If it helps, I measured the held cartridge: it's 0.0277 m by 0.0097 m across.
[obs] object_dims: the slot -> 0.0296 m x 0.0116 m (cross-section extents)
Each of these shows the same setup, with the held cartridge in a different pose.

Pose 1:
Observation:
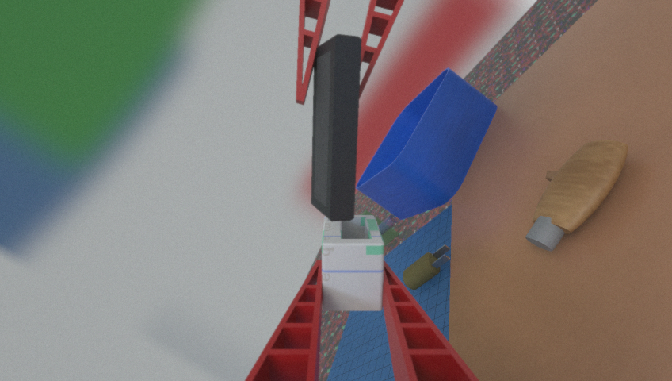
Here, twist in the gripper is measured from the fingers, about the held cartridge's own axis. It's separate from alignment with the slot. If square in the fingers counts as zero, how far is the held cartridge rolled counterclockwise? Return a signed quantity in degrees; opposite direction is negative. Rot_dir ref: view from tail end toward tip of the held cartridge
18

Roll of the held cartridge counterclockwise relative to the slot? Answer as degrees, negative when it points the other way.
19

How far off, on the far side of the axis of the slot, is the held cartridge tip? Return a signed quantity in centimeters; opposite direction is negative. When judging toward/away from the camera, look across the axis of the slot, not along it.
-1.4

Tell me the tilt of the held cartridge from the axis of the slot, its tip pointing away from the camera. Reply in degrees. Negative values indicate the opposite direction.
-2

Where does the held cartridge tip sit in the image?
[330, 212]

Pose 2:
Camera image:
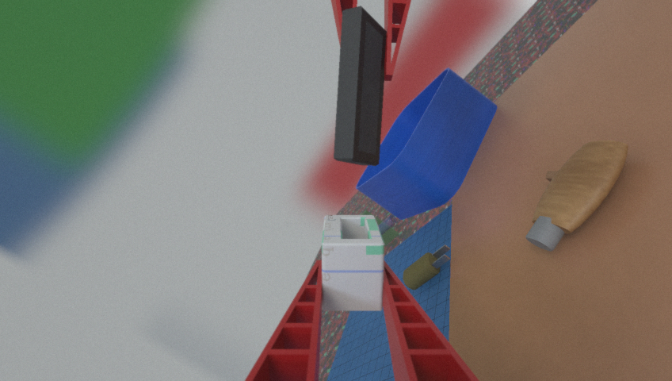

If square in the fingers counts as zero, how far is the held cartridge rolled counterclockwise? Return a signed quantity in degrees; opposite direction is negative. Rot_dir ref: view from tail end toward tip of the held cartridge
-31

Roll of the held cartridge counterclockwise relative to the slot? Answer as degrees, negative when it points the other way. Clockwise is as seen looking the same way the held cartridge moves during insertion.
-31

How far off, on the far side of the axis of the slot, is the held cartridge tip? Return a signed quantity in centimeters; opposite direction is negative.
1.0

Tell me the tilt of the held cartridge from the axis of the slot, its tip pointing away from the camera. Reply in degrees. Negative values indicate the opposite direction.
-13

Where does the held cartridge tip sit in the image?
[357, 163]

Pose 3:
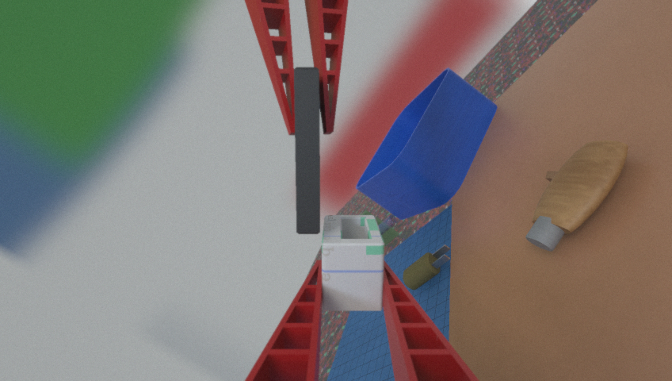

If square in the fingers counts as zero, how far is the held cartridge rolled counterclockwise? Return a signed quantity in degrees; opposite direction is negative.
-17

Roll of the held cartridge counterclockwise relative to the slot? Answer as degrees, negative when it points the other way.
2

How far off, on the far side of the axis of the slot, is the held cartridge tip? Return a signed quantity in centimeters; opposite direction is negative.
-0.2

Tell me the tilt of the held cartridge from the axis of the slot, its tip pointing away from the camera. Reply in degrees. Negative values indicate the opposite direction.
-4

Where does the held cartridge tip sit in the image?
[309, 226]

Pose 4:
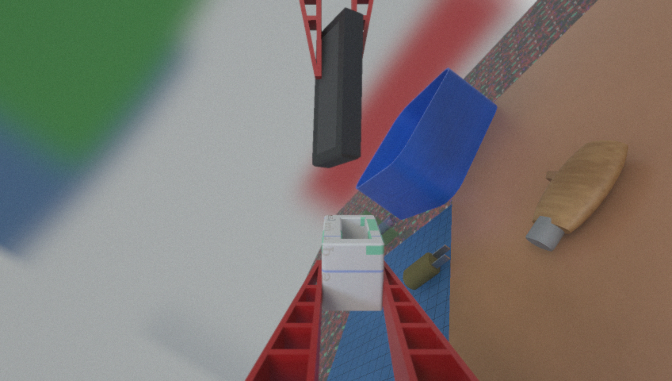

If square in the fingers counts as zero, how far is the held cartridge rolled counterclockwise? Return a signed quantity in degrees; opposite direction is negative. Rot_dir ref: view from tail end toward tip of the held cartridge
30

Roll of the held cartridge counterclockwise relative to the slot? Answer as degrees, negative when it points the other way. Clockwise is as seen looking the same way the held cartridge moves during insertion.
29

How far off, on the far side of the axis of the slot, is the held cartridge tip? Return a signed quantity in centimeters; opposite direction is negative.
0.3

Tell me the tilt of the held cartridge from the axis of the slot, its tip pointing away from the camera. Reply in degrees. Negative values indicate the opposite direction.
-20

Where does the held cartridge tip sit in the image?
[334, 163]
